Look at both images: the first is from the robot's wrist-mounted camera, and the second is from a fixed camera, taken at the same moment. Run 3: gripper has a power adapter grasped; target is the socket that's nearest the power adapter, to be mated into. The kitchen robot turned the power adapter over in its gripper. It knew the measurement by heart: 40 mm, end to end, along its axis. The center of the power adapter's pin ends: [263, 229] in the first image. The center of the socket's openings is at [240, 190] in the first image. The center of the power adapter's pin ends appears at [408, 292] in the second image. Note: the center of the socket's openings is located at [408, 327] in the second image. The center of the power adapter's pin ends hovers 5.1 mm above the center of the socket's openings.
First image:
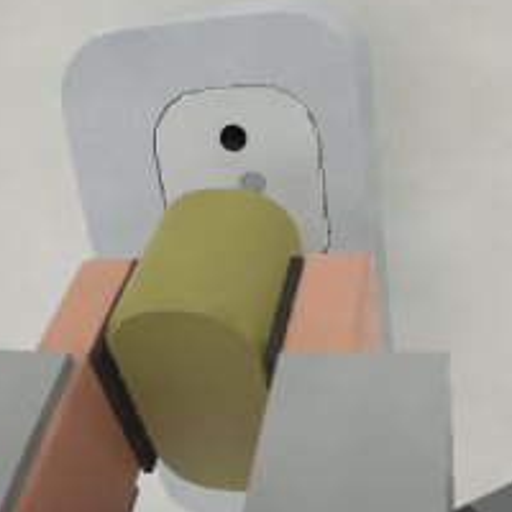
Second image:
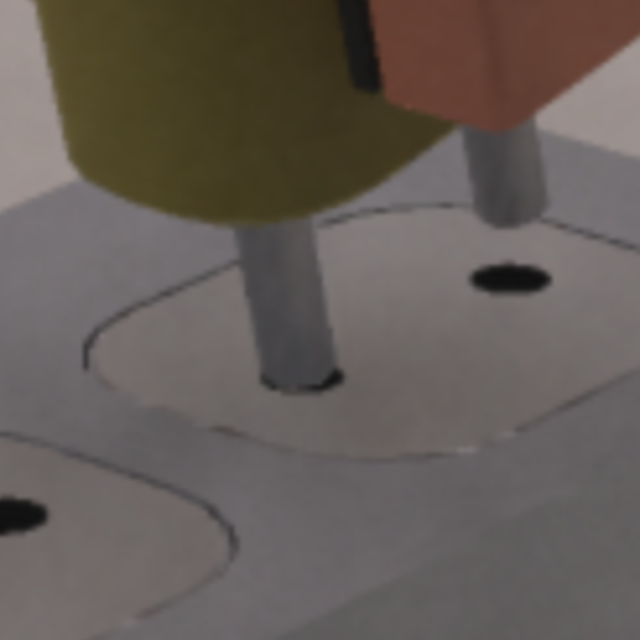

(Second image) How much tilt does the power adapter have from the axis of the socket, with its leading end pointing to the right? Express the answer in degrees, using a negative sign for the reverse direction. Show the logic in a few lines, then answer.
Leading end at [408, 292]
10 mm back along its center line: [381, 142]
If it were straight, that would be at [407, 128]
The difference has a component of 26.1 px to the left
At about 17.68 px/mm, that's 26.1 / 17.68 = 1.5 mm
Its tail end leans asin(1.5 / 10) = 9° that way, so its leading end points to the right
Final answer: 9
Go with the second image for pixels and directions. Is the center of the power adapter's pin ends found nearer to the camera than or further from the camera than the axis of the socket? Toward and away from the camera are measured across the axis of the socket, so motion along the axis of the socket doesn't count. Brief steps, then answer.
The second image: leading end at [408, 292], socket at [408, 327]
The first image: leading end at [263, 229], socket at [240, 190]
Let g be the gap along the axis, d the offset away from the second image's camera, and s the offset to the right in the second image
s ≈ 0.0 mm
In the second image it looks 2.0 mm out along the axis: 0.92 g + 0.39 d = 2.0
In the first image it looks 6.8 mm across the axis (right is positive): -0.99 d + 0.15 s = 6.8
Solving: g = 5.1 mm, d = -6.9 mm
Final answer: nearer
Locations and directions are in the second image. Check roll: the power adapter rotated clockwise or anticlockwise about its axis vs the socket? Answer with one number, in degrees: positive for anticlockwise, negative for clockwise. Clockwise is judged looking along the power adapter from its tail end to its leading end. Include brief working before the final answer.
Across its leading end, its midline runs from [276, 391] to [535, 197]
Matched to the socket, that would run from [279, 392] to [532, 196]
So it's rolled about 1° clockwise
Final answer: -1
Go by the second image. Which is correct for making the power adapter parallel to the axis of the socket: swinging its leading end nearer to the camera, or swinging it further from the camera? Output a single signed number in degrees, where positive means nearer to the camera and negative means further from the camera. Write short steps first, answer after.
If it were straight, the power adapter would be seen about 67° from end-on
It's seen about 59° from end-on
Its tail end leans 67 - 59 = 8° nearer to the camera, so its leading end points further from the camera
Final answer: 8
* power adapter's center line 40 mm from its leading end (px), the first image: [204, 410]
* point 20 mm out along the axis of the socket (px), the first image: [207, 239]
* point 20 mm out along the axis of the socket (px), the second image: [406, 4]
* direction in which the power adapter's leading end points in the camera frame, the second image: [0.16, 0.80, 0.58]
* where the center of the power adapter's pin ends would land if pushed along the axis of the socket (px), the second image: [408, 373]
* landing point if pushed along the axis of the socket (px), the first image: [269, 217]
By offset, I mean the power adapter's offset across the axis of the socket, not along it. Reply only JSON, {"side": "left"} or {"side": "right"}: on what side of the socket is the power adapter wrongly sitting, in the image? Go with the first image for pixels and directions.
{"side": "right"}
